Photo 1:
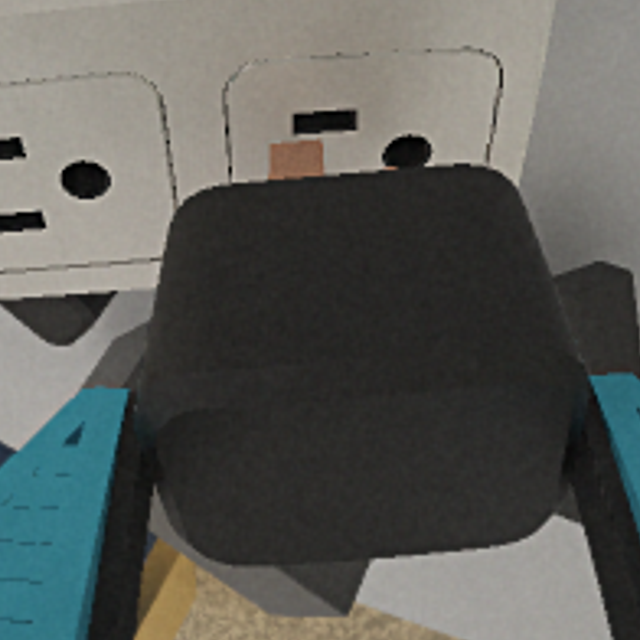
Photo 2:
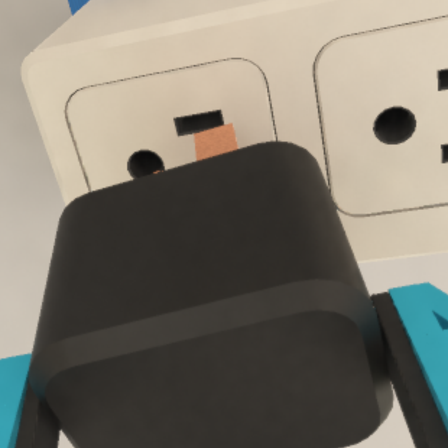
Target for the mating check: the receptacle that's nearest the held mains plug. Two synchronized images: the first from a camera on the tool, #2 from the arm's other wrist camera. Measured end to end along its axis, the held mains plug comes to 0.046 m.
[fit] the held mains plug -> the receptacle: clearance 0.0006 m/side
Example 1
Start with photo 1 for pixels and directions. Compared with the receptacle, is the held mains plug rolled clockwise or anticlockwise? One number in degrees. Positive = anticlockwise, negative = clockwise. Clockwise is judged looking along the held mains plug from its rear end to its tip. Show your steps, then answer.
Across its tip, its midline runs from [277, 190] to [407, 179]
Matched to the receptacle, that would run from [277, 186] to [407, 184]
So it's rolled about 5° anticlockwise
Final answer: 5
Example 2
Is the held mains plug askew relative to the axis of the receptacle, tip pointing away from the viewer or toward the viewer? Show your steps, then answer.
If it were straight, the held mains plug would be seen about 43° from end-on
It's seen about 33° from end-on
Its rear end leans 43 - 33 = 10° toward the viewer, so its tip points away from the viewer
Final answer: Away
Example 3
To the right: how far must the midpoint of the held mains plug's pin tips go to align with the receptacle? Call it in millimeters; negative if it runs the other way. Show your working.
Tip at [342, 185], receptacle at [363, 157]
Gap along the axis ≈ 5.0 mm
Pushed straight in, it lands at [336, 159]
Its miss has a component of 26.0 px to the left
Scale that way ≈ 7.7 px/mm
Offset = 26.0 / 7.7 = 3.4 mm
Final answer: 3.4
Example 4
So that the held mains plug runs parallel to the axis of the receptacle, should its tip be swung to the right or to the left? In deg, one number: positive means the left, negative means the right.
4
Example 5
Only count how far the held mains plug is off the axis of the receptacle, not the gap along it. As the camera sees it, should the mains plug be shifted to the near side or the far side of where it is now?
the far side
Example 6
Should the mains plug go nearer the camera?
No
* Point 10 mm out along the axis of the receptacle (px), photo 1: [376, 210]
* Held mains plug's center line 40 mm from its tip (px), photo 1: [363, 434]
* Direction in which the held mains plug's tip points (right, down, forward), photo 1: [-0.01, -0.57, 0.82]
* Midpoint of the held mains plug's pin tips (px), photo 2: [195, 171]
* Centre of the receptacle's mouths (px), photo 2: [178, 161]
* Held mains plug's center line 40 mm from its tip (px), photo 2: [212, 364]
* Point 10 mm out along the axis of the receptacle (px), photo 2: [171, 188]
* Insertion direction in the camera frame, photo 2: [0.12, -0.46, 0.88]
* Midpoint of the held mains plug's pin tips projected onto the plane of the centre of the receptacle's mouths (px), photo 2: [197, 158]
